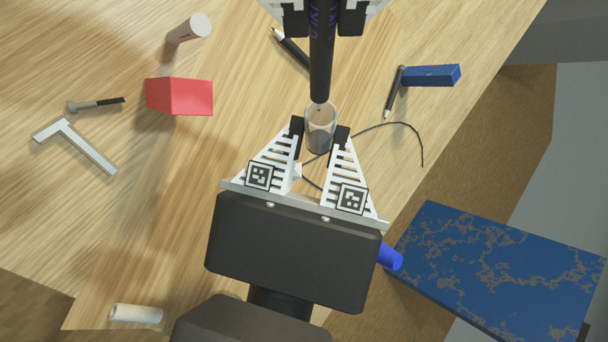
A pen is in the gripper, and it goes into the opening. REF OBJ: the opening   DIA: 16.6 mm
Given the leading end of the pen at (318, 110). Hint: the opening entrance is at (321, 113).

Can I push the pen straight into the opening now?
Yes. It's lined up and straight, so push it straight in.
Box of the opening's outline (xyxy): [306, 100, 335, 126]
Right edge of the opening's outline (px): (335, 113)
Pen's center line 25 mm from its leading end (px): (320, 83)
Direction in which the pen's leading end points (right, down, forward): [0.03, 0.32, 0.95]
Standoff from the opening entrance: 1.3 mm
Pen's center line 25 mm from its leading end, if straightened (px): (320, 83)
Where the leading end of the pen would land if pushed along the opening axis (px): (318, 111)
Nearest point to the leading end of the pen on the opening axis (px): (321, 112)
